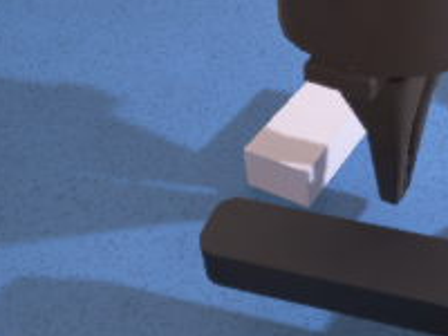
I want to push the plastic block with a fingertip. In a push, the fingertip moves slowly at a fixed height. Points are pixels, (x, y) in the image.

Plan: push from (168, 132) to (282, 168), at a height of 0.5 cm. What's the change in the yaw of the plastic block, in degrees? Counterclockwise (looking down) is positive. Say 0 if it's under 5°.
21
